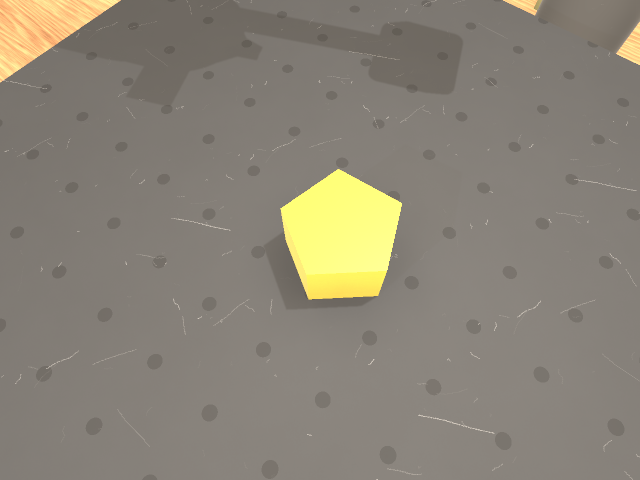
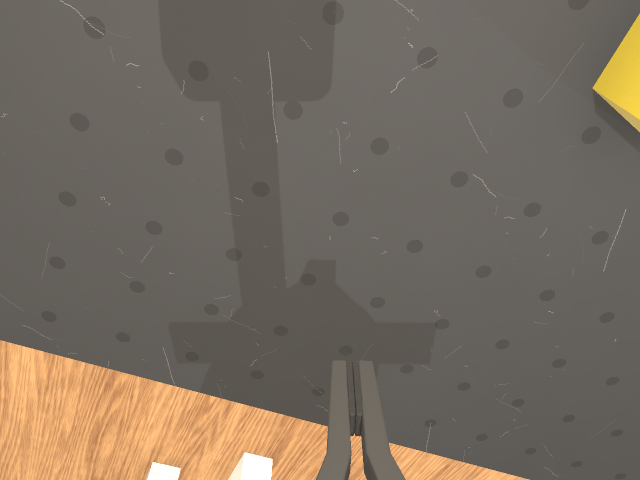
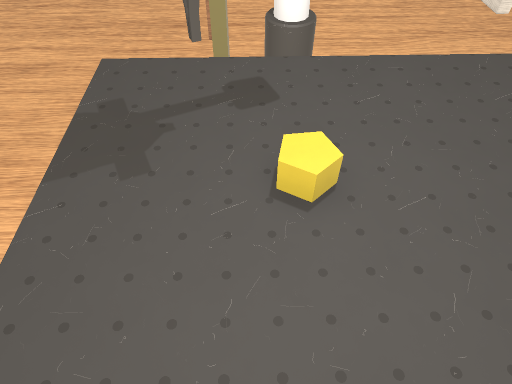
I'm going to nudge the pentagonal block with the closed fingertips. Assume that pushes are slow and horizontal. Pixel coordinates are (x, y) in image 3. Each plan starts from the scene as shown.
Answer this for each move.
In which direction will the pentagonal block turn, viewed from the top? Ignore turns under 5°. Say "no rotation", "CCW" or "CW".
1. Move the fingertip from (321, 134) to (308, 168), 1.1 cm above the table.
CW
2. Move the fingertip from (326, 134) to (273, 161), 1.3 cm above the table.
CCW
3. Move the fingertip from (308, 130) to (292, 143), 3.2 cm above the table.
CCW
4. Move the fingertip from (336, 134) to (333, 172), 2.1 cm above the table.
CW
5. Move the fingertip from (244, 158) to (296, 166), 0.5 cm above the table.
CW
